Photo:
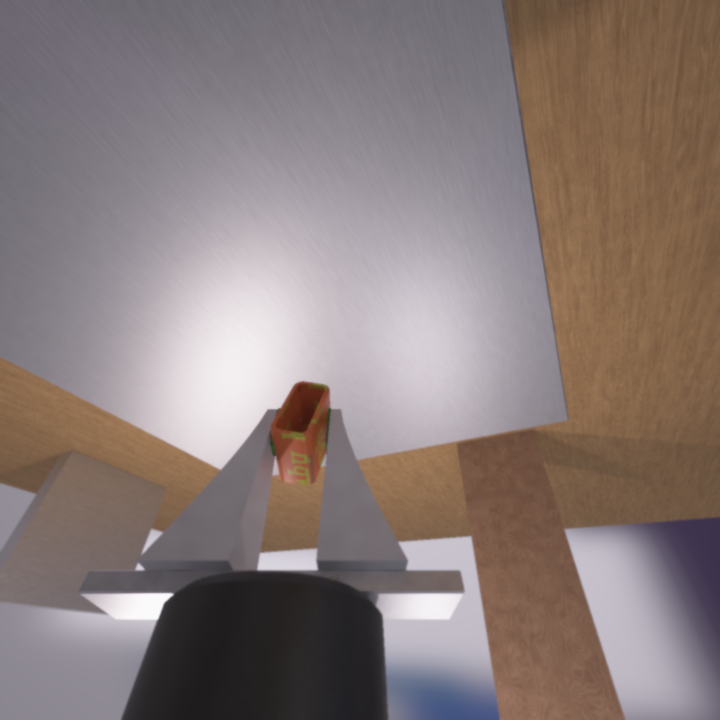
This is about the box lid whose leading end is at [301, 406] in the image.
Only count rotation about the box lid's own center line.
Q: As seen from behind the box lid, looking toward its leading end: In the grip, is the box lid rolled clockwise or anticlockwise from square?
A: Anticlockwise
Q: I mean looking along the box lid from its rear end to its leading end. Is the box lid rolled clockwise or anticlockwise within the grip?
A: Anticlockwise
